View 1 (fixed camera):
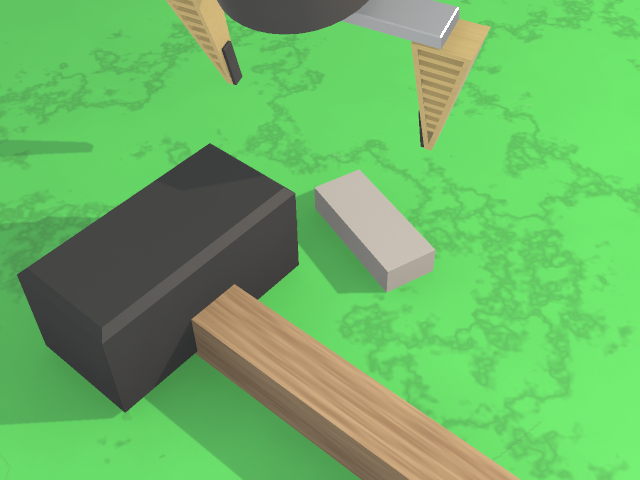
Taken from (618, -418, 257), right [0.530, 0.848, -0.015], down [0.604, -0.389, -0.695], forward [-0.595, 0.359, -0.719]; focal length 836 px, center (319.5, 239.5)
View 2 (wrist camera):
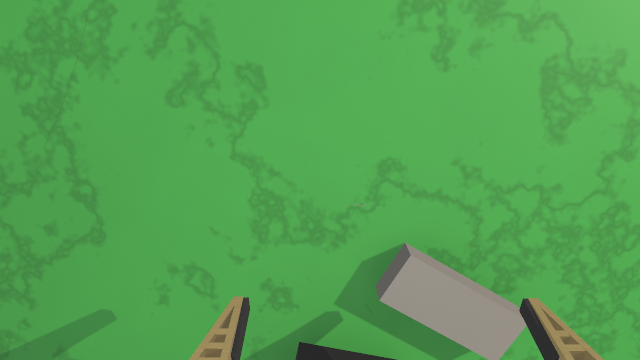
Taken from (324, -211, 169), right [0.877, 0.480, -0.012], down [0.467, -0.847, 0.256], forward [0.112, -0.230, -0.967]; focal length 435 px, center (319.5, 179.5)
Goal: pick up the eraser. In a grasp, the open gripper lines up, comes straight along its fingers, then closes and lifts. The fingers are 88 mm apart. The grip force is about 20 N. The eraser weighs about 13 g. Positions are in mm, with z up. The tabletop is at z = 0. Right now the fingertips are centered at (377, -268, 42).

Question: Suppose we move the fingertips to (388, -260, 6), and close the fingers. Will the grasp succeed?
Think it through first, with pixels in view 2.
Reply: Open fingertips: (297, 250) and (515, 251)
Their height above the table: 6 mm
Way in: clear.
The fingers overlap it by 8 mm from their tips.
They meet a corner or a slope.
That's too steep for friction to hold.
Answer: No
